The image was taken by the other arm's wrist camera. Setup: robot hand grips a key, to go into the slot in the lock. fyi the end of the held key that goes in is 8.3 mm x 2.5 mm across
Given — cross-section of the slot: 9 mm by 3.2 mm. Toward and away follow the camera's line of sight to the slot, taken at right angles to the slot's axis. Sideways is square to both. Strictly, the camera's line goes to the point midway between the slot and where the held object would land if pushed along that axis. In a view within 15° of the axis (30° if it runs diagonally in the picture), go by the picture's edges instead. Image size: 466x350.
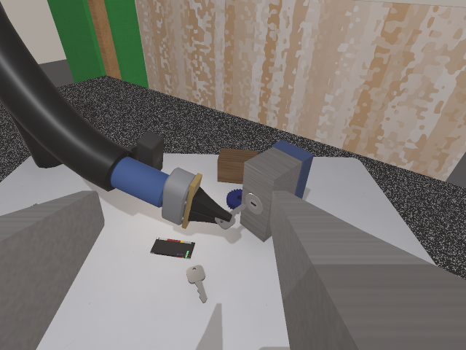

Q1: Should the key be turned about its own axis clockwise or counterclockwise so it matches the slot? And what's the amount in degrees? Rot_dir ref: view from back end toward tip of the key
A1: Hard to tell from this view: probably between 38° clockwise and 25° counterclockwise. I'd look again from closer, or from another side.
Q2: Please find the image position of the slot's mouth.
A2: (253, 204)
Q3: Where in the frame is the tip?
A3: (245, 205)
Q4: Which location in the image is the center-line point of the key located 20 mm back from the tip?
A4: (234, 212)
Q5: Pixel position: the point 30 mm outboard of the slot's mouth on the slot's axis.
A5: (236, 215)
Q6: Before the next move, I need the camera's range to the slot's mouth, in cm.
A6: 33.1 cm
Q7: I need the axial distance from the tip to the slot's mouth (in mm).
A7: 11.2
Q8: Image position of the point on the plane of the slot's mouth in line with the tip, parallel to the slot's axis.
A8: (251, 201)
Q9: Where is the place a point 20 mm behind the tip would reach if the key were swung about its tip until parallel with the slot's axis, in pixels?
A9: (234, 213)
